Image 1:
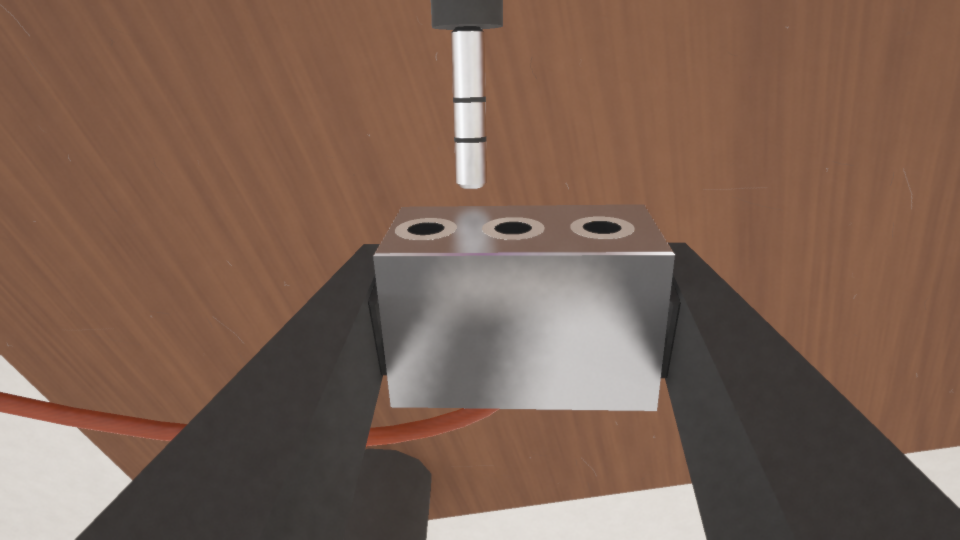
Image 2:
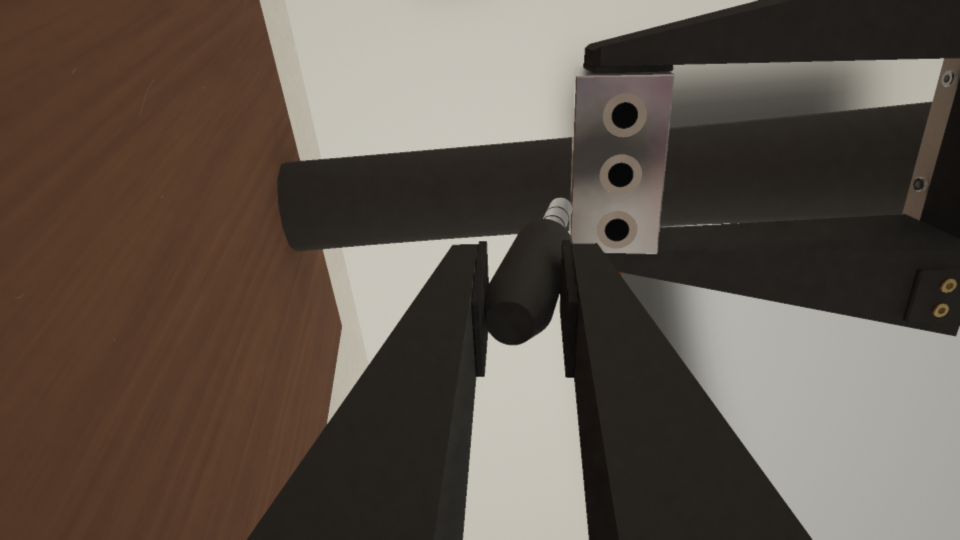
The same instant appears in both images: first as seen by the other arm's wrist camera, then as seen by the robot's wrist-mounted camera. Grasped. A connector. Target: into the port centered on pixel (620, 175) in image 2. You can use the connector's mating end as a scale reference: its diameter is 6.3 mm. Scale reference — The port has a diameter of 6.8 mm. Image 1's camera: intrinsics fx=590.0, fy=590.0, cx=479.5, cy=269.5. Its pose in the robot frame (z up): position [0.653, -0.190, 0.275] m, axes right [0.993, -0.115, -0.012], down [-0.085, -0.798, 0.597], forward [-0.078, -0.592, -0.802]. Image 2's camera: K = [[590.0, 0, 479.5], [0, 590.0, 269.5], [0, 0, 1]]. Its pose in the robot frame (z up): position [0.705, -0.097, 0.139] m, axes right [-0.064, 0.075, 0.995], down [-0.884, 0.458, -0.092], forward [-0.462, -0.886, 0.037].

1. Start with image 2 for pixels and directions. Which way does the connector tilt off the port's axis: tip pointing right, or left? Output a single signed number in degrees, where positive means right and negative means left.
7
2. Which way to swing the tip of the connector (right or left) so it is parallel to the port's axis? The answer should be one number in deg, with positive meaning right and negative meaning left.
-7
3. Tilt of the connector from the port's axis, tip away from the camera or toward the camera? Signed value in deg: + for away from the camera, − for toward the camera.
1
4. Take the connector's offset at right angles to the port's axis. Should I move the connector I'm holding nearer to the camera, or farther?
I should move it nearer.
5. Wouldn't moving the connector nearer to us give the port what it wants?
Yes
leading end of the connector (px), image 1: (471, 186)
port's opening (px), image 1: (513, 228)
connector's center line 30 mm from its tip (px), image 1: (467, 27)
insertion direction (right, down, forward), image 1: [0.03, 0.91, 0.42]
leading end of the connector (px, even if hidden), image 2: (561, 207)
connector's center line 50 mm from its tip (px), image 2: (528, 281)
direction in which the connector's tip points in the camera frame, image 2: [0.25, -0.39, 0.89]
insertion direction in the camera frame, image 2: [0.14, -0.40, 0.91]
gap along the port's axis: 3.1 mm
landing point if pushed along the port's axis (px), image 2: (561, 204)
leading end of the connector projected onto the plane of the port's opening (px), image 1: (472, 201)
